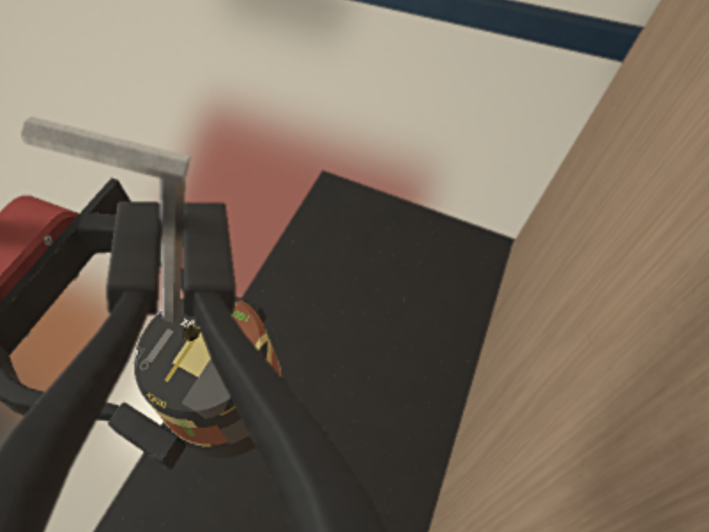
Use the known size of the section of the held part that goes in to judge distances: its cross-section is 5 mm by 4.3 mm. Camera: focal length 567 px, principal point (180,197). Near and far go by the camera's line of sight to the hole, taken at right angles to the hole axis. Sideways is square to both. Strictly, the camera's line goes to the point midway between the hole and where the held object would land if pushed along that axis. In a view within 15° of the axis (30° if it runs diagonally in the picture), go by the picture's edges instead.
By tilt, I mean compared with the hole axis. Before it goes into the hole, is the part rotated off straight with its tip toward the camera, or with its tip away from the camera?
It's rotated with its tip away from the camera.

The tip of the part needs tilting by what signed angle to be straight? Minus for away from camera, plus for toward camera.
+21.2°

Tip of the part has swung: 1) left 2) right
1

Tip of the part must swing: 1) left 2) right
2

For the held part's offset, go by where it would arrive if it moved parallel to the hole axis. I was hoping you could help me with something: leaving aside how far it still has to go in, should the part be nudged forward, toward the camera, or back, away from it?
back

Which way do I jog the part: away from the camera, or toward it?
away

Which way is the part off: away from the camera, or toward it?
toward

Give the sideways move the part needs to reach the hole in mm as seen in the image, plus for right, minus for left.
+3 mm
